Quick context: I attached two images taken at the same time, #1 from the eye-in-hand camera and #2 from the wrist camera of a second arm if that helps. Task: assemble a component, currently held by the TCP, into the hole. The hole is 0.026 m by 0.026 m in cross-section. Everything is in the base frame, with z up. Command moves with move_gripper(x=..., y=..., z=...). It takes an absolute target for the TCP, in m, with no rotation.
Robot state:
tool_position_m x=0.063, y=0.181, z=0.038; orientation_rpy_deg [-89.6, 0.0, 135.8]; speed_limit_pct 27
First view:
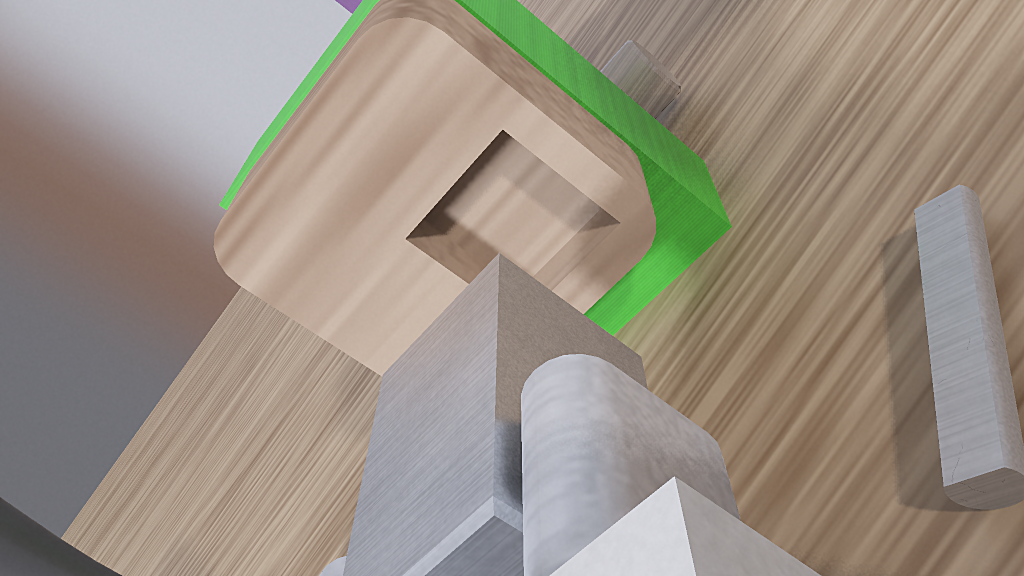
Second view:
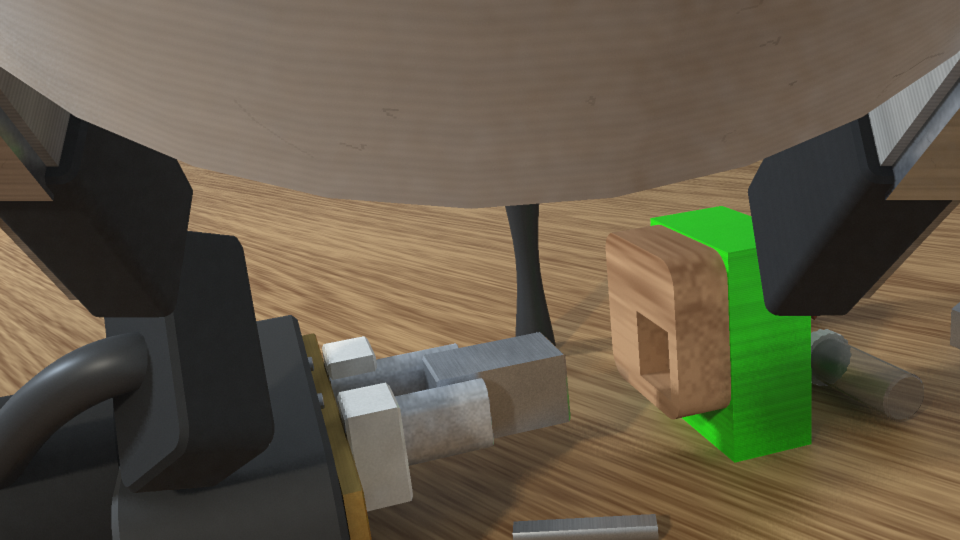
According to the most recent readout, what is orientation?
[-89.6, 0.0, 135.8]
